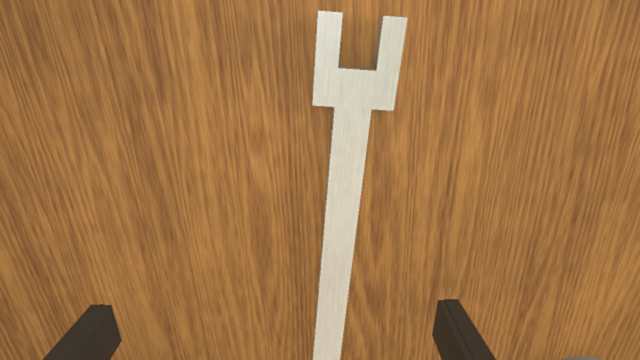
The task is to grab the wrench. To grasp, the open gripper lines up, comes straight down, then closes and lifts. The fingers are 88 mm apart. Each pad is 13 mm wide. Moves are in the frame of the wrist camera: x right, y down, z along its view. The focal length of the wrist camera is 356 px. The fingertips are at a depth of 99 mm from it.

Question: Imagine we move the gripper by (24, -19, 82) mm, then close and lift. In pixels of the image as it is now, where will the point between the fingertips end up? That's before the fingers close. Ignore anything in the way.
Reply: (343, 219)

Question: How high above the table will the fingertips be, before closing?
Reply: 3 mm

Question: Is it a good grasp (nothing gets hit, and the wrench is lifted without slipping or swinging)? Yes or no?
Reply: Yes

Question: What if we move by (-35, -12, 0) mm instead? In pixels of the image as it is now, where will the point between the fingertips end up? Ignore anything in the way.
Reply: (152, 277)

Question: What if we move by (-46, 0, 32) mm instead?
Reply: (161, 285)

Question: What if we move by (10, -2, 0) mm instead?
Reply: (313, 314)

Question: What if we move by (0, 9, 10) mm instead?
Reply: (281, 334)
